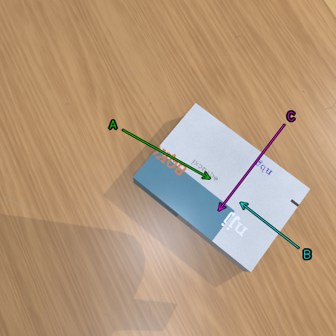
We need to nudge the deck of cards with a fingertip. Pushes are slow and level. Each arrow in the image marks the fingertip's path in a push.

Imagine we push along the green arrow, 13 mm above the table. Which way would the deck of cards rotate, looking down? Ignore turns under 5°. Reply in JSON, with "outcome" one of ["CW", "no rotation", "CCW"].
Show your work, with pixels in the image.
The push goes from (122, 129) to (209, 178).
In the image, it goes mostly right.
The center of mass is at (219, 185).
The push's line passes through the center of mass.
Pushing right, through the center of mass, slides it with almost no turn.
Answer: {"outcome": "no rotation"}
